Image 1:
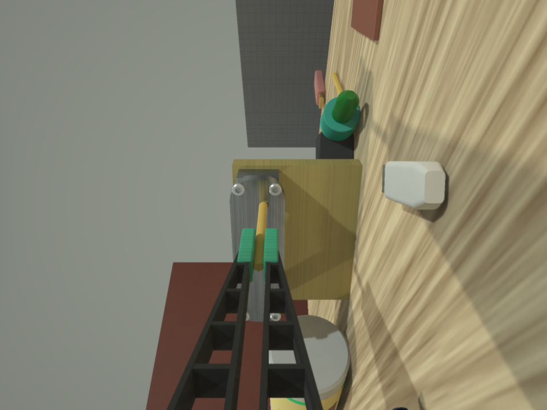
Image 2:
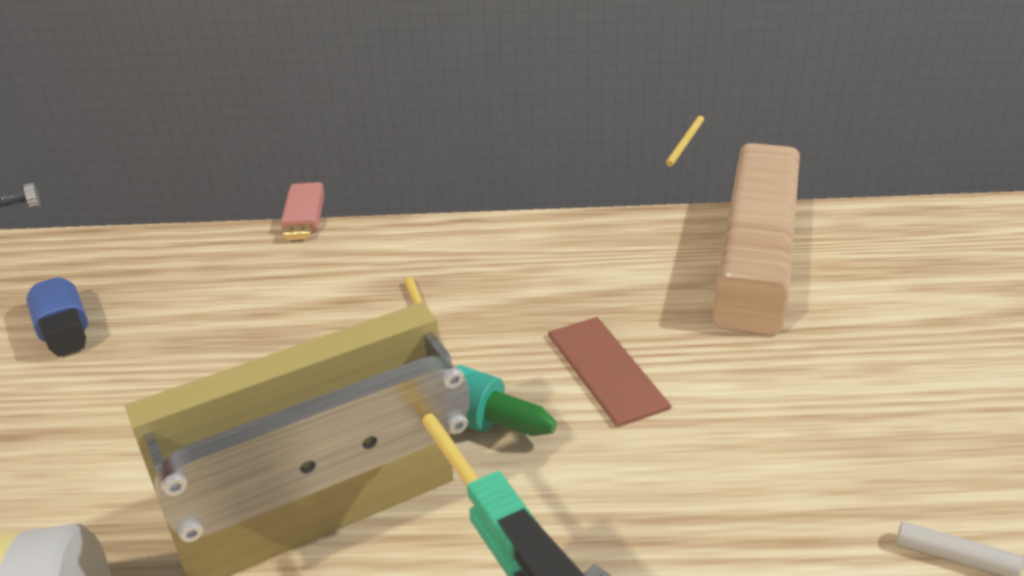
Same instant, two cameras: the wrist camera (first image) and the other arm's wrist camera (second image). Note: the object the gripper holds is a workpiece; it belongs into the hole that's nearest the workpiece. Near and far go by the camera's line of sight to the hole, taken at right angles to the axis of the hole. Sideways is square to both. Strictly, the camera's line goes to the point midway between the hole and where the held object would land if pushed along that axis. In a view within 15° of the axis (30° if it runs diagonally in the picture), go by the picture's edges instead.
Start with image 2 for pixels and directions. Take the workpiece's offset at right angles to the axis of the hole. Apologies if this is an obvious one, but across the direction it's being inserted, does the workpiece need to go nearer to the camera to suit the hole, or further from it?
further

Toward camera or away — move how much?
1 mm away from the camera.

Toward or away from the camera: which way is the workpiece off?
Toward the camera
